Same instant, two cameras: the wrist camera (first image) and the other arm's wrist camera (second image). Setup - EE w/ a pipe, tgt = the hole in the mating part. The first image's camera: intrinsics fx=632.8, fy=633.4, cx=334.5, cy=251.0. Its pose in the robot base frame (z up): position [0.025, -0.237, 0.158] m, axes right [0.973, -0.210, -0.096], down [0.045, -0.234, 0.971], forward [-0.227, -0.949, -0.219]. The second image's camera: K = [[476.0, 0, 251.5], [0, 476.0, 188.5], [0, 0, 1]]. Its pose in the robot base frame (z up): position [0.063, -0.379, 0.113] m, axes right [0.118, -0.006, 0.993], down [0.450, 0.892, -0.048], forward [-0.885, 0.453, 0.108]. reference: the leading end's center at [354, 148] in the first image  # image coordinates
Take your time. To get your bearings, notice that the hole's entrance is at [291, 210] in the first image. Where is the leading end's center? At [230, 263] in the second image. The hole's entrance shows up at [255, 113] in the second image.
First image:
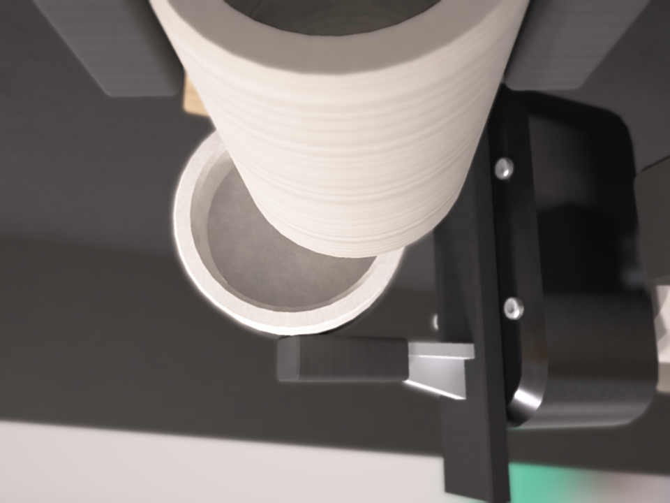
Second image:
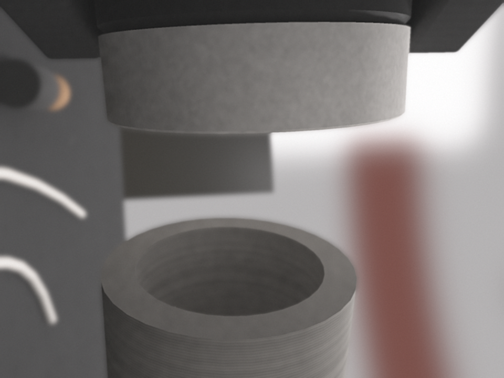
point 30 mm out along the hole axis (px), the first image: [278, 157]
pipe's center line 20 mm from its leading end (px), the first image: [350, 86]
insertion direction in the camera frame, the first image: [0.00, 0.21, 0.98]
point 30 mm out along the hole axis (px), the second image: [259, 278]
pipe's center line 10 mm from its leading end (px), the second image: [229, 319]
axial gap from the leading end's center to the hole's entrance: 21.5 mm
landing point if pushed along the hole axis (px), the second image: [224, 123]
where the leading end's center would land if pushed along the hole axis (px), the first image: [351, 188]
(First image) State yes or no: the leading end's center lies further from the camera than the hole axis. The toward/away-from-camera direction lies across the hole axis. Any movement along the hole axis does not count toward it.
yes
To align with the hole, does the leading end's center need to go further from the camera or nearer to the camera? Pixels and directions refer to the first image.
nearer
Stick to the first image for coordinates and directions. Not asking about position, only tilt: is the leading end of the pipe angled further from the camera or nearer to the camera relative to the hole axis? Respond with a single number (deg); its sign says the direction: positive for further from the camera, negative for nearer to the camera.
-4
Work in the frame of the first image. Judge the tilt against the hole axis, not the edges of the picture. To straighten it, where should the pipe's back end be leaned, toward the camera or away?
It should be leaned toward the camera.
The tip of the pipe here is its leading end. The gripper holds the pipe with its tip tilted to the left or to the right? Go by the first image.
The tip is tilted to the right.
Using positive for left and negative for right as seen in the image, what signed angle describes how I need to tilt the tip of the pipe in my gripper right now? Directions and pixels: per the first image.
3°
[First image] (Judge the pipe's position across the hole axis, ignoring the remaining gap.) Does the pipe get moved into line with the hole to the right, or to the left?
left
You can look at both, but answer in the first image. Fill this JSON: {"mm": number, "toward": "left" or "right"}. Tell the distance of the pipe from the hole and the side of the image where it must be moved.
{"mm": 12.3, "toward": "left"}
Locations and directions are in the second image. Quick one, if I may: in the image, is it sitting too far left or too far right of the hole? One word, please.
left
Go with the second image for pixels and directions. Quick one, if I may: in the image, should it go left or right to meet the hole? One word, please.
right
